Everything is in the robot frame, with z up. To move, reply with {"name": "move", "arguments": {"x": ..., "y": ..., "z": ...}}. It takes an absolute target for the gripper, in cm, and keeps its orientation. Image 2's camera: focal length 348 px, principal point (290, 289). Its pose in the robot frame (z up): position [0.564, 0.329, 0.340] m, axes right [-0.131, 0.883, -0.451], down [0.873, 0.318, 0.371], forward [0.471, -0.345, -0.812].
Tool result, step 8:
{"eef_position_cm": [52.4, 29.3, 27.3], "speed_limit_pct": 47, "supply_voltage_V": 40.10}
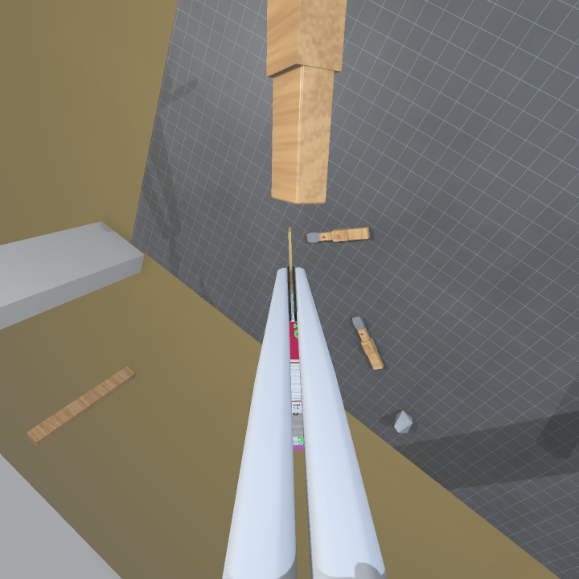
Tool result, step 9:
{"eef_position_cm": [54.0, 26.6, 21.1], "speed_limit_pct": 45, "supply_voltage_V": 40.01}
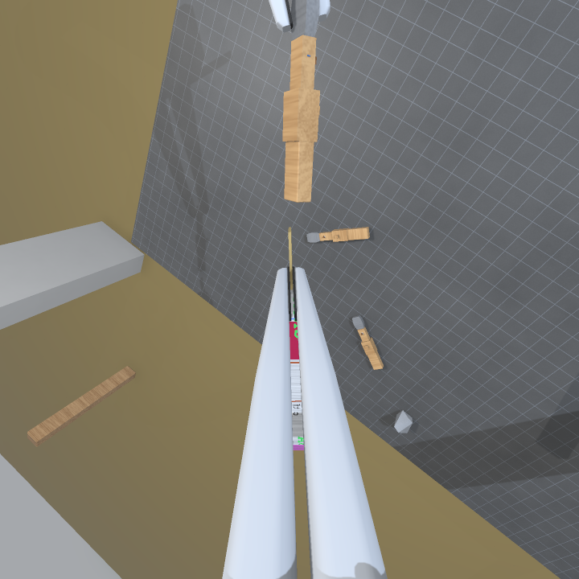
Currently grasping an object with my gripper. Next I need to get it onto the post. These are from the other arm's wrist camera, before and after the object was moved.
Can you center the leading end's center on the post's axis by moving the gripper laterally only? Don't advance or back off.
{"name": "move", "arguments": {"x": 54.1, "y": 26.3, "z": 21.2}}
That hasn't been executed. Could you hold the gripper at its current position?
{"name": "move", "arguments": {"x": 54.0, "y": 26.6, "z": 21.1}}
